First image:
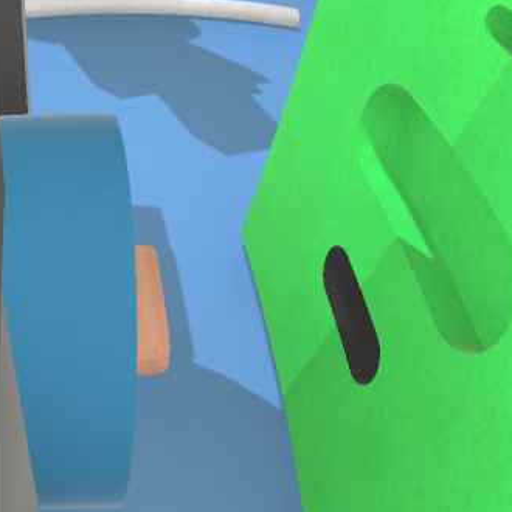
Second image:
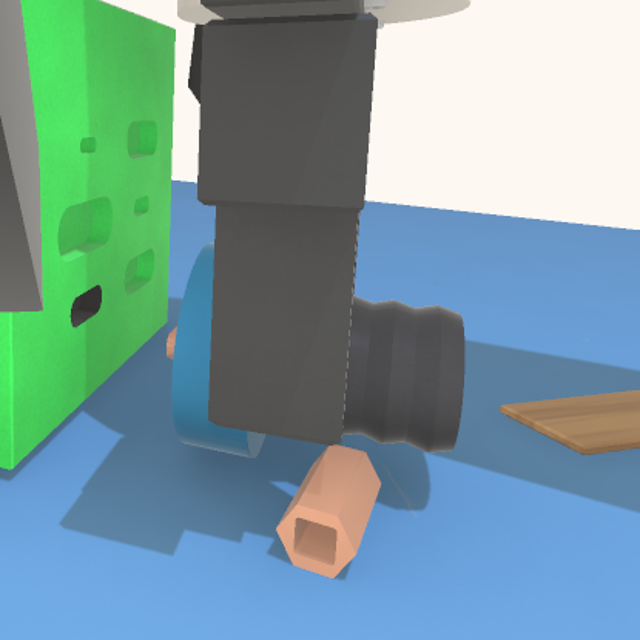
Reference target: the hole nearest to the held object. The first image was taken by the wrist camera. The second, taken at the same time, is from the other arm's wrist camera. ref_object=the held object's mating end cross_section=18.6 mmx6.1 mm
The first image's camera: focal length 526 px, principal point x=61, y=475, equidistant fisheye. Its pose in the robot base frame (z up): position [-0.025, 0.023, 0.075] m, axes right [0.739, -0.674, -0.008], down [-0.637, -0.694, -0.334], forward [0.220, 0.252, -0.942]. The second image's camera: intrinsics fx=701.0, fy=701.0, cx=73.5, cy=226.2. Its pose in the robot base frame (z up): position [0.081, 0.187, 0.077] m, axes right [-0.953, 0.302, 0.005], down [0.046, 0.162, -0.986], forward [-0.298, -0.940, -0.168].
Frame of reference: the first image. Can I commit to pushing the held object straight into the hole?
Not yet. Shift the held object 0.9 mm toward the top of the picture and 4.5 mm toward the viewer. Then slide it straight in.
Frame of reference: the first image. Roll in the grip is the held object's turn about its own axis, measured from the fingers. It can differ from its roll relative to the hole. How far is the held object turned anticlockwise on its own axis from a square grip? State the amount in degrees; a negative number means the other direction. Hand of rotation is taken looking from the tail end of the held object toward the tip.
0
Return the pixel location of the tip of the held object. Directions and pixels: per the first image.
x=159, y=306
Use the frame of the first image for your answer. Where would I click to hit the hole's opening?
x=349, y=311
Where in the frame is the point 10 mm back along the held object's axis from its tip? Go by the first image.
x=77, y=306
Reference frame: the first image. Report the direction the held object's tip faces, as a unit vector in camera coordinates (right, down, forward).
[1.00, -0.02, -0.02]
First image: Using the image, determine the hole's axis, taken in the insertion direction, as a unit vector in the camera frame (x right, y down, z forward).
[1.00, -0.02, 0.00]
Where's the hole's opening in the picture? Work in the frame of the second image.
x=87, y=305
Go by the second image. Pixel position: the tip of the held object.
x=177, y=336
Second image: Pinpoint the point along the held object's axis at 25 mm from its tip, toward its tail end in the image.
x=287, y=354
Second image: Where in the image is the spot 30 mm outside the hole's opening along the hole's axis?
x=205, y=320
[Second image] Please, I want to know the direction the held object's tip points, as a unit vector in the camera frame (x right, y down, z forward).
[-0.91, -0.09, 0.40]
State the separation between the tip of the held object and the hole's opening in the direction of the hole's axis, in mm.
23.9
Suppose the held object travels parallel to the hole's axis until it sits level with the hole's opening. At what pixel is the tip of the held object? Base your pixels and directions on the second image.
x=83, y=323
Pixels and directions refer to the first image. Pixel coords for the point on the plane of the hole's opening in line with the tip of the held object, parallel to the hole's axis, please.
x=332, y=316
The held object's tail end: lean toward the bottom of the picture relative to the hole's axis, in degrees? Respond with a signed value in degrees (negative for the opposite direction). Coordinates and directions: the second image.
1
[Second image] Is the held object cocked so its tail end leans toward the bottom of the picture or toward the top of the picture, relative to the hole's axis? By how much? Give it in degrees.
1° down
